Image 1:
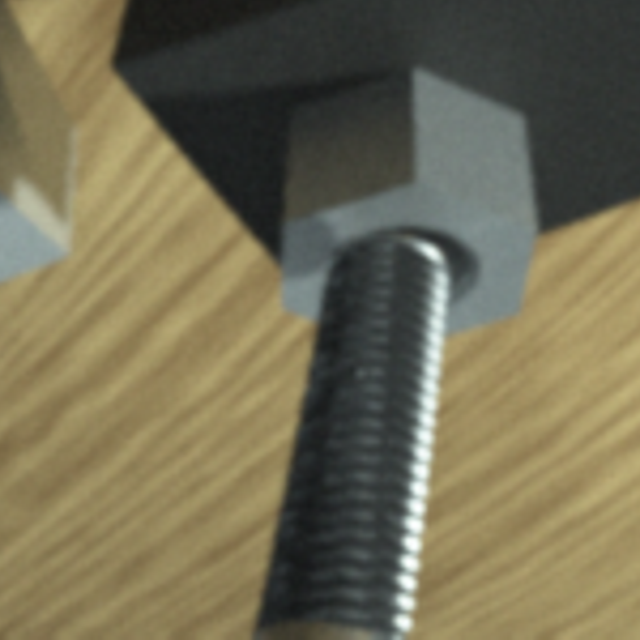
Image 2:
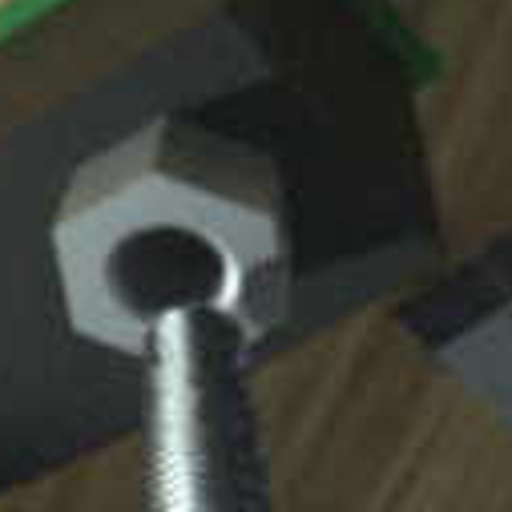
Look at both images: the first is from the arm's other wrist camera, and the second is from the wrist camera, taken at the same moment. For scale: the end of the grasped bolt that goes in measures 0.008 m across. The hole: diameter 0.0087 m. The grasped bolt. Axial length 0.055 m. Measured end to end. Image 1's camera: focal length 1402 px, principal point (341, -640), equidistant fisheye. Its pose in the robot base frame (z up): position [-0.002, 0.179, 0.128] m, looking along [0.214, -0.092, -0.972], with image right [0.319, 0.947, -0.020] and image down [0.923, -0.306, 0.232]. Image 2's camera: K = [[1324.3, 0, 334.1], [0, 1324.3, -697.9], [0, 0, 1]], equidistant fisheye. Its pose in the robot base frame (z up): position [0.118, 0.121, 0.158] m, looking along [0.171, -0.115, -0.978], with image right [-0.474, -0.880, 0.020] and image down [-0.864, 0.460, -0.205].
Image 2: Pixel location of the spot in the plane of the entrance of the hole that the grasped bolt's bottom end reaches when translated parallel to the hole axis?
(198, 320)

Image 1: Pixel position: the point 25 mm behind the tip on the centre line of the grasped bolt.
(337, 590)

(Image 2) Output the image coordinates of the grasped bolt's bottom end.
(195, 341)

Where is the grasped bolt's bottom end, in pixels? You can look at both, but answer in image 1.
(389, 268)

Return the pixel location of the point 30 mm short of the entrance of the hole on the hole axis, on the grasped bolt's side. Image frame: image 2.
(124, 510)

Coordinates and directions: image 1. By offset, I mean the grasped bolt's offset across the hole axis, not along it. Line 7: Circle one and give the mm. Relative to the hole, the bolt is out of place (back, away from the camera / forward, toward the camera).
Forward, toward the camera, 4.5 mm

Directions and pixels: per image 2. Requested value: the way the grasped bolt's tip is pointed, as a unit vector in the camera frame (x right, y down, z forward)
[-0.13, 0.20, 0.97]

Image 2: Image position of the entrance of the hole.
(171, 276)

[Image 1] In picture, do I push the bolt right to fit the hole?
Yes

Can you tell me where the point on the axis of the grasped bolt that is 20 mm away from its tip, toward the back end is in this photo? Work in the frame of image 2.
(209, 497)

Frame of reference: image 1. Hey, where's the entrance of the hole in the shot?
(405, 272)

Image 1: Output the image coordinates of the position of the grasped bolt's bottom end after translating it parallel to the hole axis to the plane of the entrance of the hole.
(388, 232)

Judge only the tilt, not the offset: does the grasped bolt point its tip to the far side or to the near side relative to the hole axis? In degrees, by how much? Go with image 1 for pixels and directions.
far side, 1°

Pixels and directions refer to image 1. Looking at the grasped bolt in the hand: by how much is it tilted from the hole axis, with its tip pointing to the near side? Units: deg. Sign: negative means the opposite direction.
-1

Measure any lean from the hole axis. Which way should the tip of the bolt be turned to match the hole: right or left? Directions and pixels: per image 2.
Right

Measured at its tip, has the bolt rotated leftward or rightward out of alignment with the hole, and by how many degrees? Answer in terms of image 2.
Leftward, 6°

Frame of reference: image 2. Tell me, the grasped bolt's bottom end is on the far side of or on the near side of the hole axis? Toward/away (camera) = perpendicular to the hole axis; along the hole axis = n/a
far side

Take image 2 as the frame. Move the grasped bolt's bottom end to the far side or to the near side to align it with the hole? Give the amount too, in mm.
near side, 3.8 mm
